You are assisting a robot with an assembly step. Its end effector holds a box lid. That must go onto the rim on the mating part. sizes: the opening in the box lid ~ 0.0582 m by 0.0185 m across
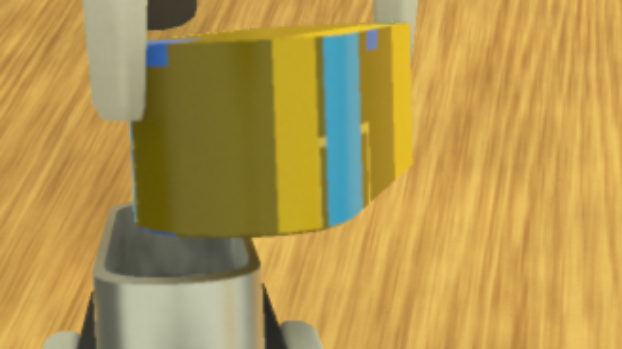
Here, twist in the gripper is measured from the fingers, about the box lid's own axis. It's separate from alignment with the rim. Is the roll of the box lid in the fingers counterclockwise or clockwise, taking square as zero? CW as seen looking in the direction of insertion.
Counterclockwise

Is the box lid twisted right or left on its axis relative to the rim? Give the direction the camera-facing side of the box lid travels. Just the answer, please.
Left

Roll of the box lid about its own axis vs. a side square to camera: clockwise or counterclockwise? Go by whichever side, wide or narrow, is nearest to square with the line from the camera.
Clockwise

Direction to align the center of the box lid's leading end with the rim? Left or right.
Left

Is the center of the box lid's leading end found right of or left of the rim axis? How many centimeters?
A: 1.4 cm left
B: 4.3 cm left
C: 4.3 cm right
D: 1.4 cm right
D

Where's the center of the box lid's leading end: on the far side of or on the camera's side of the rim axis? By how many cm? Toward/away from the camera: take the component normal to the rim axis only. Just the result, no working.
0.1 cm to the far side

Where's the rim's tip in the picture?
(175, 232)

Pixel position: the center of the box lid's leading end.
(290, 189)

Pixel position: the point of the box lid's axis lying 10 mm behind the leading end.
(287, 107)

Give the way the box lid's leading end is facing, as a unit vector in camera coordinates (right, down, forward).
[0.05, 0.99, 0.14]

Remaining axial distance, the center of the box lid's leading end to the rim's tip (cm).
0.5 cm

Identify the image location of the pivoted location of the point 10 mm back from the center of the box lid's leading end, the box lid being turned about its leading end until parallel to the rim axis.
(287, 107)

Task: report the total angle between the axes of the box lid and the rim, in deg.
0
